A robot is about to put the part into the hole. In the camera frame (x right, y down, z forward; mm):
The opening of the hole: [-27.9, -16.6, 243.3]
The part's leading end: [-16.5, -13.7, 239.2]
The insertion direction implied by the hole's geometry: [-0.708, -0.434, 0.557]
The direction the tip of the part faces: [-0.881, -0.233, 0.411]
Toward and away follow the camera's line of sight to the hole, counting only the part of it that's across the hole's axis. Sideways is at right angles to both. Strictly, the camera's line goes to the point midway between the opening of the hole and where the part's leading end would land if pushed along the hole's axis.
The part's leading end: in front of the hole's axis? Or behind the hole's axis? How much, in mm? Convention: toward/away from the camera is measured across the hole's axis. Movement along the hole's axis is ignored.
behind, 3 mm
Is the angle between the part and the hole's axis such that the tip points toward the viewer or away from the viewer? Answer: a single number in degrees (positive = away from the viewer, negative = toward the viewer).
-9
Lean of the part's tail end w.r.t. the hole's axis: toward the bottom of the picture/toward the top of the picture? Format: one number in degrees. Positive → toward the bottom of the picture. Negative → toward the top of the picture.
-15
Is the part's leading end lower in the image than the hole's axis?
no
